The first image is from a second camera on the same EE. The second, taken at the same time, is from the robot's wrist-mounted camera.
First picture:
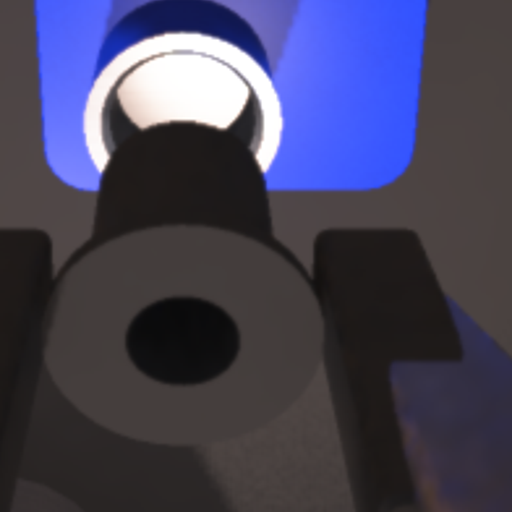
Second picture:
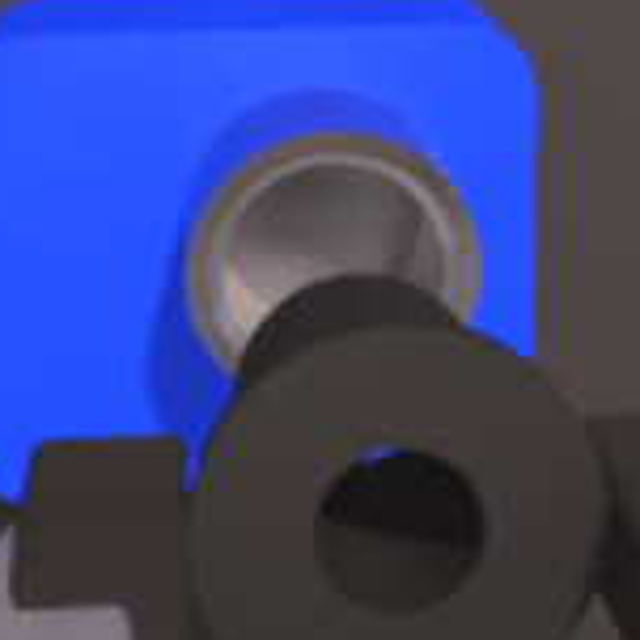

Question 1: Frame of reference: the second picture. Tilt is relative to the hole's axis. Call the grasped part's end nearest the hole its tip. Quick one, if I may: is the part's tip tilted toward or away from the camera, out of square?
Away
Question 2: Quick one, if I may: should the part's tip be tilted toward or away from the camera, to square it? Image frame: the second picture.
Toward
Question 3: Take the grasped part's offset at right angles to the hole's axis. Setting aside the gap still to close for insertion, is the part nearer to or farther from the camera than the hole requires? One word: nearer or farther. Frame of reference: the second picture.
farther
